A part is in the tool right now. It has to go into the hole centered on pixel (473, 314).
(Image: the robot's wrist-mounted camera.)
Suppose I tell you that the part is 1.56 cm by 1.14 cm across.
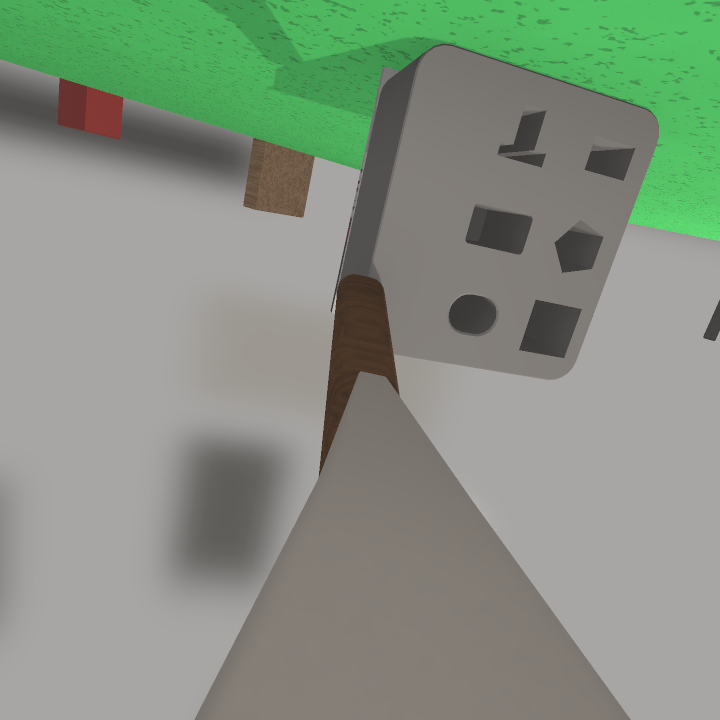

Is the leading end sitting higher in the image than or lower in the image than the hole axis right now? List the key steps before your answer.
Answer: Leading end at [360, 292], hole at [473, 314]
Gap along the axis ≈ 1.6 mm
Pushed straight in, it lands at [359, 291]
Its miss has a component of 28.4 px up in the image
Scale that way ≈ 2.89 px/mm
Offset = 28.4 / 2.89 = 9.8 mm
Answer: higher
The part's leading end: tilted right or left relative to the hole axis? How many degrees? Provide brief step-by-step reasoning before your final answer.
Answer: Leading end at [360, 292]
50 mm back along its center line: [362, 363]
If it were straight, that would be at [398, 337]
The difference has a component of 34.8 px left
At about 4.13 px/mm, that's 34.8 / 4.13 = 8.4 mm
Its back end leans asin(8.4 / 50) = 10° that way, so its leading end points right
Answer: 10° right
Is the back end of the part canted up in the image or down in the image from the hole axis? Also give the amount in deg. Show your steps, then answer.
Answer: Leading end at [360, 292]
50 mm back along its center line: [362, 363]
If it were straight, that would be at [398, 337]
The difference has a component of 25.1 px down in the image
At about 4.0 px/mm, that's 25.1 / 4.0 = 6.3 mm
Its back end leans asin(6.3 / 50) = 7° that way, so its leading end points up in the image
Answer: 7° down
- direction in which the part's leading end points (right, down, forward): [-0.01, -0.46, 0.89]
